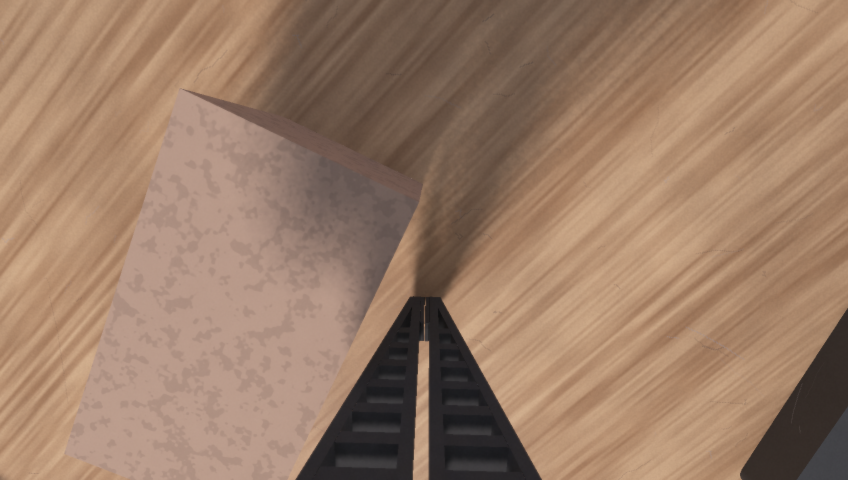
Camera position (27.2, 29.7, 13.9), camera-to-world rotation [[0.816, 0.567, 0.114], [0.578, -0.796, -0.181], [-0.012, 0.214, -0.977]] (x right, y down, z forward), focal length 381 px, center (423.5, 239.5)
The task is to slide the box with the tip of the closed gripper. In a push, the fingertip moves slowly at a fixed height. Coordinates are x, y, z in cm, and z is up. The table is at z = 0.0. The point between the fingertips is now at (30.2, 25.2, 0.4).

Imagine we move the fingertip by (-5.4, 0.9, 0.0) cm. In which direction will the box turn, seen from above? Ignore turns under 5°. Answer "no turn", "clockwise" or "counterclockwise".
counterclockwise

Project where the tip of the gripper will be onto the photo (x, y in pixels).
(315, 204)
